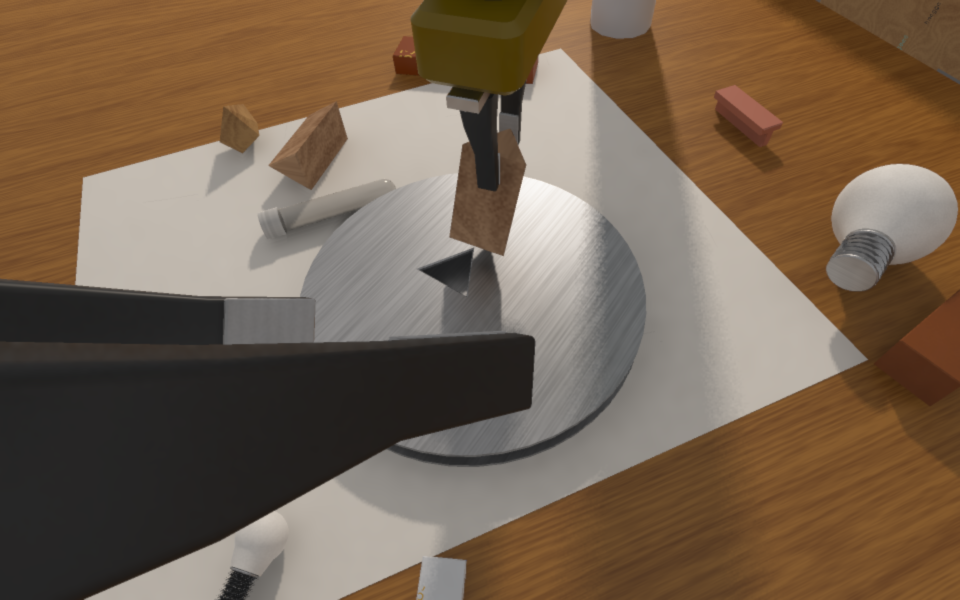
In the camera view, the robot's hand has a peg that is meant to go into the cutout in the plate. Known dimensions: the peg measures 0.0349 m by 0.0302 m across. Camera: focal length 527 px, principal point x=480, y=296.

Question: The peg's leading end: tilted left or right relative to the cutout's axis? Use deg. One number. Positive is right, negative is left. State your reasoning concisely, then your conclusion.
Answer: Leading end at x=481, y=238
50 mm back along its center line: x=495, y=168
If it were straight, that would be at x=477, y=174
The difference has a component of 19.2 px right
At about 1.86 px/mm, that's 19.2 / 1.86 = 10.3 mm
Its back end leans asin(10.3 / 50) = 12° that way, so its leading end points left
So: -12
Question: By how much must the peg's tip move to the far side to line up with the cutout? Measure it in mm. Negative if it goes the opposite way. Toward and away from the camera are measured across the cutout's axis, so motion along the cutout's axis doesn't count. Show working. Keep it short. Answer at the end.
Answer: Leading end at x=481, y=238, cutout at x=452, y=270
Gap along the axis ≈ 11.0 mm
Pushed straight in, it lands at x=482, y=250
Its miss has a component of 17.1 px to the far side
Scale that way ≈ 1.23 px/mm
Offset = 17.1 / 1.23 = 13.9 mm
So: -13.9
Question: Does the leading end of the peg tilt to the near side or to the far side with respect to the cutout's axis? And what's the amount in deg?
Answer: near side, 6°
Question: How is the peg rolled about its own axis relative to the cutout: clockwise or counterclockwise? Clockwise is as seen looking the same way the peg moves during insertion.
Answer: counterclockwise
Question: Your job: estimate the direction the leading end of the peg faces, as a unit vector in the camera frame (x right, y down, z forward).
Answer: [-0.15, 0.68, 0.72]
